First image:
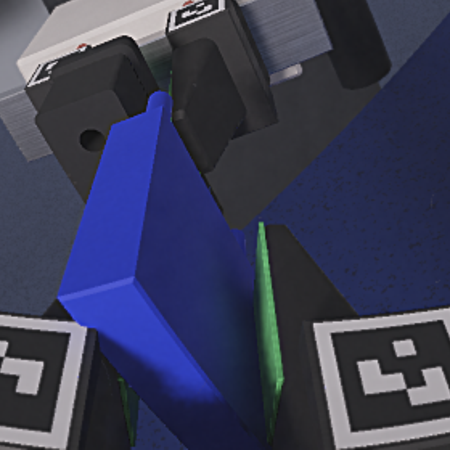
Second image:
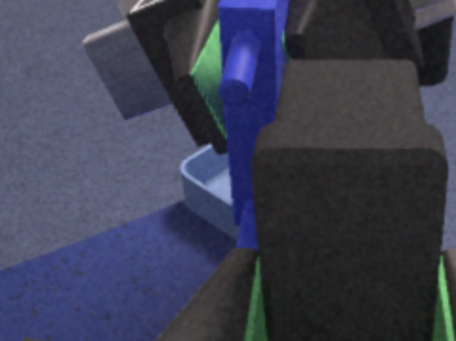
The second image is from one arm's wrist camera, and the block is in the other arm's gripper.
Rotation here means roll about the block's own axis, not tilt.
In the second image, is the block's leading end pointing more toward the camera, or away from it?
toward

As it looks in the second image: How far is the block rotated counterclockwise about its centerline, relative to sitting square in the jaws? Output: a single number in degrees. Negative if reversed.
-25

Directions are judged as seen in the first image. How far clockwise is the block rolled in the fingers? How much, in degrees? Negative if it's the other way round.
-25

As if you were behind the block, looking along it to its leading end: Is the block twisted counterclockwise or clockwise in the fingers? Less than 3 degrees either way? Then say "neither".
counterclockwise
